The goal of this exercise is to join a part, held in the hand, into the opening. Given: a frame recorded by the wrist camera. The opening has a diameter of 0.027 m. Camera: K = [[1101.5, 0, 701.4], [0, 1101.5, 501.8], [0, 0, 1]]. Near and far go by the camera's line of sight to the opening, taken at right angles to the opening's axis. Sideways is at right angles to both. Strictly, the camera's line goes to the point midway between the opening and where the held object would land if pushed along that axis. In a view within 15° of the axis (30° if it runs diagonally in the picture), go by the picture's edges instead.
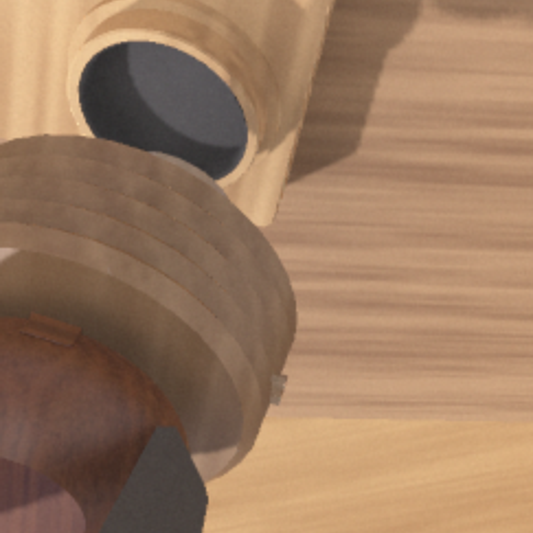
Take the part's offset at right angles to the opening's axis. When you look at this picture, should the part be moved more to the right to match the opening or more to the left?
left
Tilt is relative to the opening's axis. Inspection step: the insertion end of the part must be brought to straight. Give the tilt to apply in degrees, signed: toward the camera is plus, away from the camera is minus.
-2.3°
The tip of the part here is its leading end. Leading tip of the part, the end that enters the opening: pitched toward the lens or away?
Toward the lens
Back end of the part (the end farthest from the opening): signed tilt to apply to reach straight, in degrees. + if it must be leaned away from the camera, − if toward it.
-2.3°
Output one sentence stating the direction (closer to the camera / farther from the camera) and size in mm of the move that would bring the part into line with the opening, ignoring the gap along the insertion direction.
Move it 4.2 mm closer to the camera.
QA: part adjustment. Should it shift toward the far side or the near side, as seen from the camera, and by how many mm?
Near side, 4.2 mm
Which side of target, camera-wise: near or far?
Far.
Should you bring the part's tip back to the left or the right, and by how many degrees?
The left, 2.9°
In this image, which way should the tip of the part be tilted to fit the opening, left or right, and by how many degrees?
Left, 2.9 degrees
